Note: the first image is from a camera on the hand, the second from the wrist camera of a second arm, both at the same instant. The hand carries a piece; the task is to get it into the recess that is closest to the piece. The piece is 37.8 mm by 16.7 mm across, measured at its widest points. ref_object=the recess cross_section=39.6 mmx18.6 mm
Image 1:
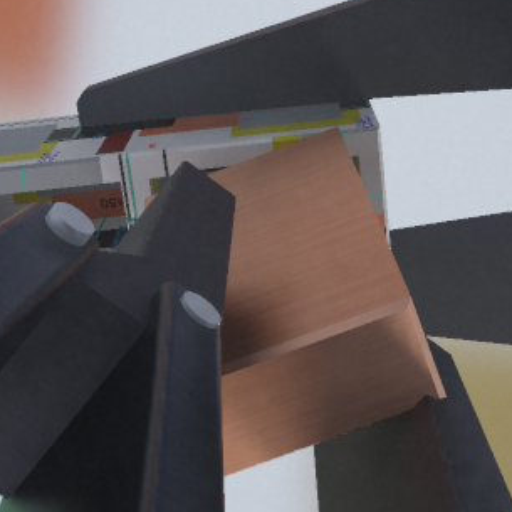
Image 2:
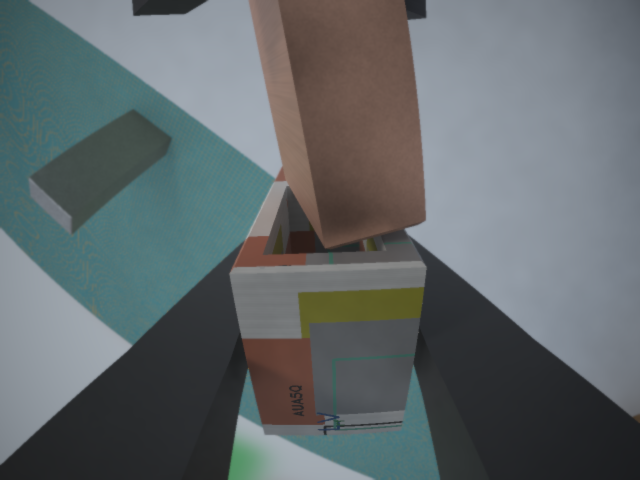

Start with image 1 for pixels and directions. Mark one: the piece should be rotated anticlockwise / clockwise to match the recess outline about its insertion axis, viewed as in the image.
clockwise

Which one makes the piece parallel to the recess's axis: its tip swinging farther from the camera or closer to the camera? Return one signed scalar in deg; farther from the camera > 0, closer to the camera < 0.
7

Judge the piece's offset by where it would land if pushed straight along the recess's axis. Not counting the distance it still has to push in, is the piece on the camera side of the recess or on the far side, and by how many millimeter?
On the camera side, 3.7 mm.

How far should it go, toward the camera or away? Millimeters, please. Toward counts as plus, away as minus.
-3.7 mm

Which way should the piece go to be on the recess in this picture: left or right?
right

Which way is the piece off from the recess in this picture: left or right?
left

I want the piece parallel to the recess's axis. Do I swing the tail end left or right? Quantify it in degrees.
6° left

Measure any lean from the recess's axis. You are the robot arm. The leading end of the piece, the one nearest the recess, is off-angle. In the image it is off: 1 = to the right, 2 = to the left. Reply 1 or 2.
2

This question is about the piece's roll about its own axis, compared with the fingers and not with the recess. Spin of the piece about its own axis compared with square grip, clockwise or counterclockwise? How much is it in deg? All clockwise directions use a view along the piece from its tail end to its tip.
32° clockwise
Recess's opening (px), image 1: (259, 213)
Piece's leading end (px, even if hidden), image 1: (256, 198)
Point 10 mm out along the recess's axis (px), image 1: (258, 232)
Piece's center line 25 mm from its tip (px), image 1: (268, 263)
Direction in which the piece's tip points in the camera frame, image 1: [-0.10, -0.37, 0.92]
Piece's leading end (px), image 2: (341, 199)
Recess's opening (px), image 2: (323, 209)
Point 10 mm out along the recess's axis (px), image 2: (321, 160)
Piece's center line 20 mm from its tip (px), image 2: (325, 99)
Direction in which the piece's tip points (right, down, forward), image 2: [0.17, 0.86, 0.47]
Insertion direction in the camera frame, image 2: [0.04, 0.91, 0.41]
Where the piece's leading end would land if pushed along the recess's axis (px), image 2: (341, 208)
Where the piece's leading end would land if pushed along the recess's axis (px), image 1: (256, 195)
